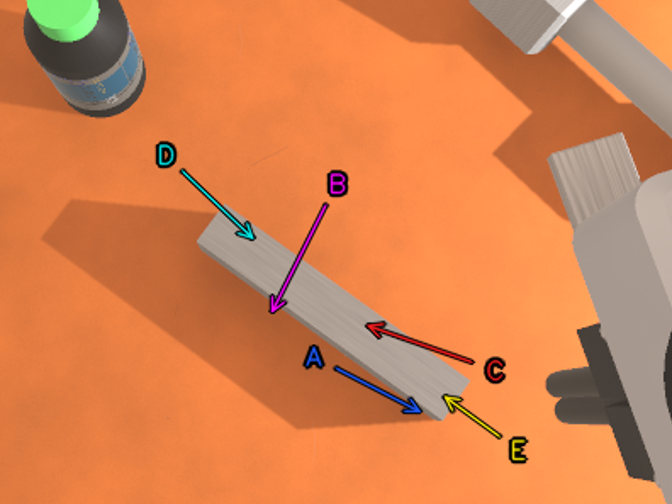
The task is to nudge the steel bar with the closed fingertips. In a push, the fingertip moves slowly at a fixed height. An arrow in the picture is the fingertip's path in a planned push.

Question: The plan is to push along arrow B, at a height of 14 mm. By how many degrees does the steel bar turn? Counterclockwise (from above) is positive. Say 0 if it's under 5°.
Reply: 26
